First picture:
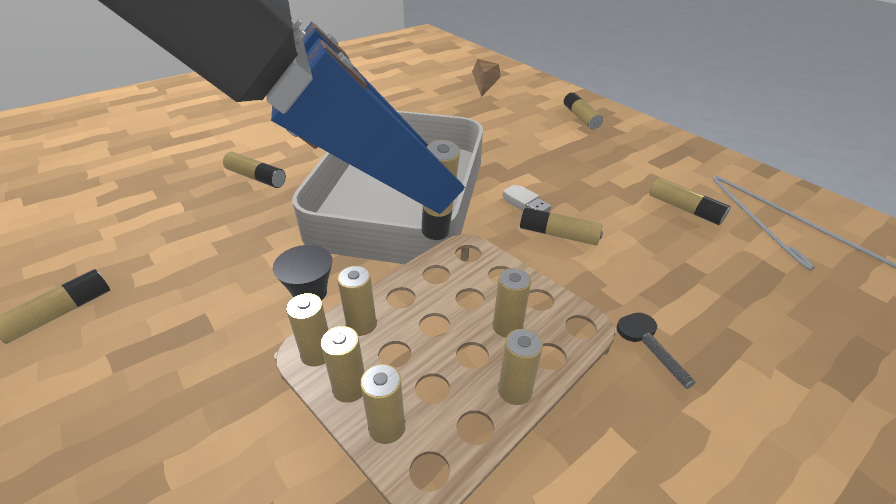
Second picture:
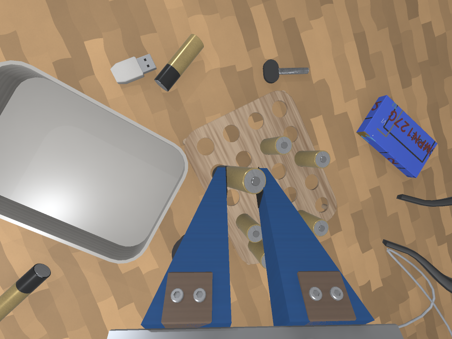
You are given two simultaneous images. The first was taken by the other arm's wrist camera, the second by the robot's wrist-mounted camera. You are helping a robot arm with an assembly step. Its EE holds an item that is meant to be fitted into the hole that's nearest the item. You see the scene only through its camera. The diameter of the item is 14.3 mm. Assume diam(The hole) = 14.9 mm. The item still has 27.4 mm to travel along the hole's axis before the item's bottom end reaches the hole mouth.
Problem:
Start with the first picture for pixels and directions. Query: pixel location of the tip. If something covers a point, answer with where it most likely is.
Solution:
(435, 229)
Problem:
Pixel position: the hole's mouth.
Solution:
(436, 274)
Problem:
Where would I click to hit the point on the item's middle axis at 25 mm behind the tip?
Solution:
(439, 193)
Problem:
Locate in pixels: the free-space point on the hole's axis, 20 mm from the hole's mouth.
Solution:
(436, 245)
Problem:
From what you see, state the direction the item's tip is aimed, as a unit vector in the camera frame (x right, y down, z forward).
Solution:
[-0.08, 0.63, 0.77]
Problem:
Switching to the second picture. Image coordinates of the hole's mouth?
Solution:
(219, 172)
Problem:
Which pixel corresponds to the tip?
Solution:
(221, 174)
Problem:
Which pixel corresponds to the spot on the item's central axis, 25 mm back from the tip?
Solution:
(235, 177)
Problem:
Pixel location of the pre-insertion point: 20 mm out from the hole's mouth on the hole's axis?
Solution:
(223, 174)
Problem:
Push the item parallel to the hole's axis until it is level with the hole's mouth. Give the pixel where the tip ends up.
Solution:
(215, 172)
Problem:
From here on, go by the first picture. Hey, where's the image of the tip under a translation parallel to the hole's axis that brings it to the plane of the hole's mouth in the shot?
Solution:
(435, 269)
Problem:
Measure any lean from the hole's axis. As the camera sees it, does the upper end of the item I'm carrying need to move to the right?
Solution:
No
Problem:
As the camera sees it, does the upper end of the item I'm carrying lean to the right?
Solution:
Yes
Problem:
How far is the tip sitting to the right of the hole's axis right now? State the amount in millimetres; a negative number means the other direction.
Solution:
-0.4
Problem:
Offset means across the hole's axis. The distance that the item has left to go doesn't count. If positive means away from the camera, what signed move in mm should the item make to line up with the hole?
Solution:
-3.4 mm
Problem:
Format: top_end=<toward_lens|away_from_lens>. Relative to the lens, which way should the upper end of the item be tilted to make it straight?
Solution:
top_end=away_from_lens
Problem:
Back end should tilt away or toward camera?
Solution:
away
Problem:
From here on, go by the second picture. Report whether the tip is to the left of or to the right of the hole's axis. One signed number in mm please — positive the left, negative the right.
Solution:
3.4
